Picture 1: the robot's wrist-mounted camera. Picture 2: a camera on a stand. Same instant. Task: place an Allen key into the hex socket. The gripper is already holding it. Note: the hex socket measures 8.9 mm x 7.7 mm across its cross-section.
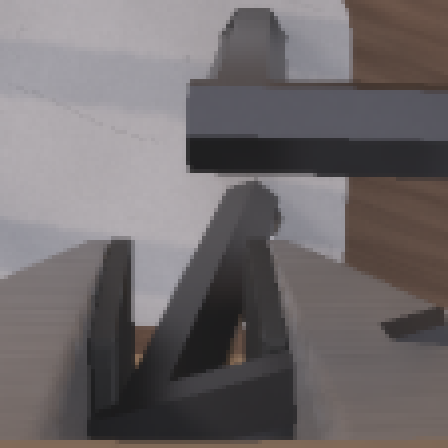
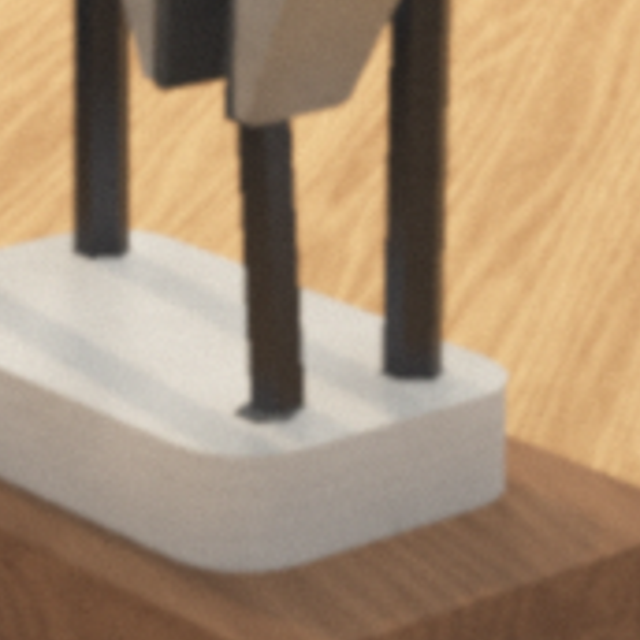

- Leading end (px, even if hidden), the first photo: (251, 206)
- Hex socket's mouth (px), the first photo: (251, 218)
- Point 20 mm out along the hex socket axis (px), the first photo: (247, 264)
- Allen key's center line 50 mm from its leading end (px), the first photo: (193, 347)
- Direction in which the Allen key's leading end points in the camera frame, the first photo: [0.16, -0.31, 0.94]
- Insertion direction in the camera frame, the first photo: [0.07, -0.31, 0.95]
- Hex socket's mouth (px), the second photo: (266, 412)
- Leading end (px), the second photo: (278, 405)
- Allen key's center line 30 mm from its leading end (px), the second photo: (266, 172)
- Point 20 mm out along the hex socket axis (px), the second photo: (268, 259)
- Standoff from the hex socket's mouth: 0.4 mm
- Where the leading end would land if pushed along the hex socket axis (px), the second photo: (277, 409)
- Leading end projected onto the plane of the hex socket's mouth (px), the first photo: (251, 205)
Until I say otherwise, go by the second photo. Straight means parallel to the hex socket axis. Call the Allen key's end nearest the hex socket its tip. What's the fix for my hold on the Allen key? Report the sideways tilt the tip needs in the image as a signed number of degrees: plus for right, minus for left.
-4°
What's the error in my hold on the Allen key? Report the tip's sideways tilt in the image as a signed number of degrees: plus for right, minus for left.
4°
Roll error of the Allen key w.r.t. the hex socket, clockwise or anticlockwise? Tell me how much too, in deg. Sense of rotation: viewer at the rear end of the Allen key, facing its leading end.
Anticlockwise, 20°
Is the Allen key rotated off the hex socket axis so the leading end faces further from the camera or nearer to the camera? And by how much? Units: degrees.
Nearer, 4°
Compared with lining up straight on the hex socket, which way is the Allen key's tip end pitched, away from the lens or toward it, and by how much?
Toward the lens, 4°
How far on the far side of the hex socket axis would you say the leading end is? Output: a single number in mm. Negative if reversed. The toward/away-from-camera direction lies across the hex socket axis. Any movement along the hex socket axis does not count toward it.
1.2
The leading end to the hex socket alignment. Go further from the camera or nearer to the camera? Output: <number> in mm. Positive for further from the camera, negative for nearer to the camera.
-1.2
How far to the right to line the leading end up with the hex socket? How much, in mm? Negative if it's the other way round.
-1.4
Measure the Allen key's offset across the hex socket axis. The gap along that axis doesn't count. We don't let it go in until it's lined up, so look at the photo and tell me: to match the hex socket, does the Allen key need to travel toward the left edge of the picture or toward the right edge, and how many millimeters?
Toward the left edge, 1.4 mm
